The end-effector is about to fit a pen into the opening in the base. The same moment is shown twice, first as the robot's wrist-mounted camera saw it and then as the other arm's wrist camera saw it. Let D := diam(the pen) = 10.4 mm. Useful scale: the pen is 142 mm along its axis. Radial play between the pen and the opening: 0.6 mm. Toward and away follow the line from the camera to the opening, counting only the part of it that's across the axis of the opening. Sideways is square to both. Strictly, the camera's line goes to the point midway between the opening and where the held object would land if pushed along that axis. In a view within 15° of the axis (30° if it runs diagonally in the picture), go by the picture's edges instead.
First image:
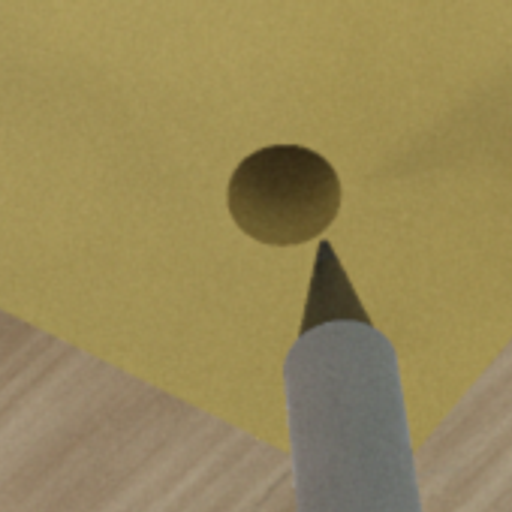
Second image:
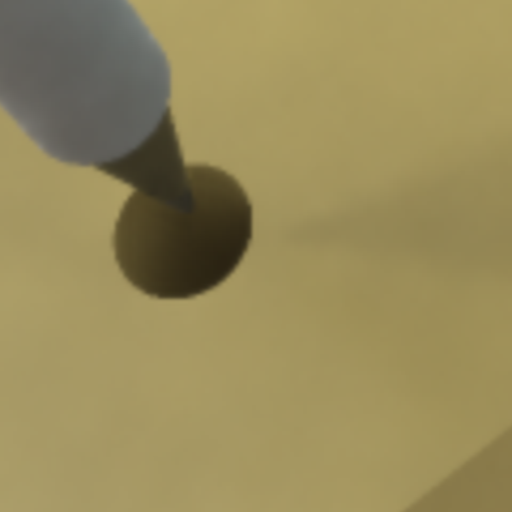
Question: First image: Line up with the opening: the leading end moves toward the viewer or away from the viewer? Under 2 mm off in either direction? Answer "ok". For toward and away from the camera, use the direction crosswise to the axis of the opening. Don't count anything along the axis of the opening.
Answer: ok
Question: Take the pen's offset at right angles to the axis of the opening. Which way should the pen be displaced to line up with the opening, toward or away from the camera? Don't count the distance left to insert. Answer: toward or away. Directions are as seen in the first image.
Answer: toward
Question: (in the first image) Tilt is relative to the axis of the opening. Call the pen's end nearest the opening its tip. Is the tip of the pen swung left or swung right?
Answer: It's swung left.
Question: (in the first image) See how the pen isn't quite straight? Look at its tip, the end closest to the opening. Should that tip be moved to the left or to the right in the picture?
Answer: Right
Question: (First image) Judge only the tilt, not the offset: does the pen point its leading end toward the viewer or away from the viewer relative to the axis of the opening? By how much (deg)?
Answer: toward, 1.1°
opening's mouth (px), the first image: [284, 196]
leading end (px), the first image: [324, 243]
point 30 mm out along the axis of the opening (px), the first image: [285, 368]
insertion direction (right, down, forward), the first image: [0.03, -0.71, 0.71]
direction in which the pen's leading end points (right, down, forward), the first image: [-0.02, -0.72, 0.69]
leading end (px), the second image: [188, 207]
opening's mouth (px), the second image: [182, 230]
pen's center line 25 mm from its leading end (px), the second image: [73, 63]
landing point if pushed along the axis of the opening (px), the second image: [222, 249]
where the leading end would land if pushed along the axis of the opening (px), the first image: [322, 200]
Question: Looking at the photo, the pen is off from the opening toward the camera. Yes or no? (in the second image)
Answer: Yes
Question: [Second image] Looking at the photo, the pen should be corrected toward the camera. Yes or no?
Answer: No
